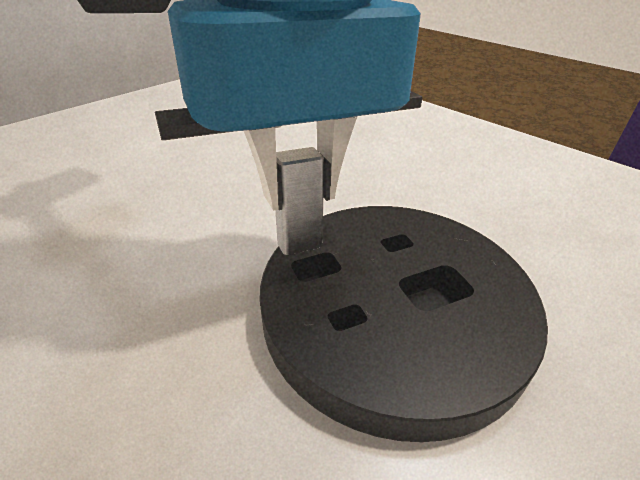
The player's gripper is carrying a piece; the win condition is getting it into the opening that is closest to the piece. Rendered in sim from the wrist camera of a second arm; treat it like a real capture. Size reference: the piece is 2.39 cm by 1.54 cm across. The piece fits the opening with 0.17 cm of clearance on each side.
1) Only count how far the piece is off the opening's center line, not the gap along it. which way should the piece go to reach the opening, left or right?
right
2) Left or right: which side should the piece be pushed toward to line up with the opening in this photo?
right
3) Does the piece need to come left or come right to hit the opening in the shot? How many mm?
Right, 9.3 mm
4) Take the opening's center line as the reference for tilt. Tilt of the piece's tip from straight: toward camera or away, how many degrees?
Toward, 5°
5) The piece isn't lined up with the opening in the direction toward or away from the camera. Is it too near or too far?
Too far
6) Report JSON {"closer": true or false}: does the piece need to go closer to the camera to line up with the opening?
{"closer": true}
